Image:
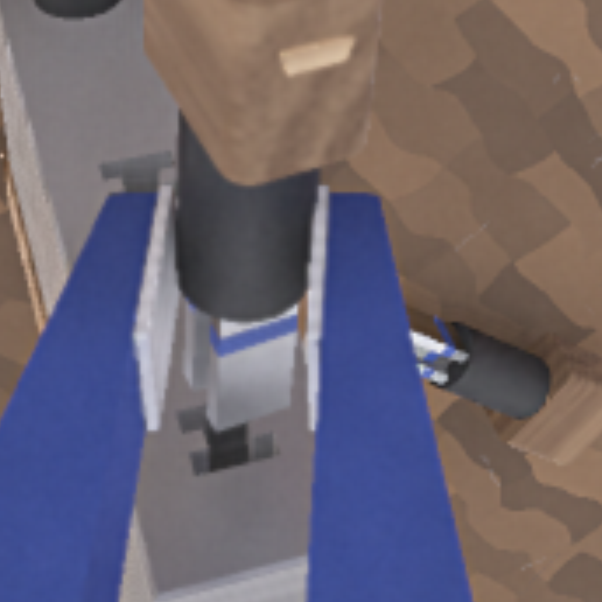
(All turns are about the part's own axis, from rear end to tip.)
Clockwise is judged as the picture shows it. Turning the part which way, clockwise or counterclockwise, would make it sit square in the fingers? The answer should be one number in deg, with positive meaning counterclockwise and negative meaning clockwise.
-28

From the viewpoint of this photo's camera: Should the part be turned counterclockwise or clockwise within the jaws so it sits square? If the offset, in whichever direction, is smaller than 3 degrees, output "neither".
Clockwise

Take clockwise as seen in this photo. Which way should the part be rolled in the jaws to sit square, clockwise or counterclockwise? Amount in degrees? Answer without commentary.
Clockwise, 28 degrees
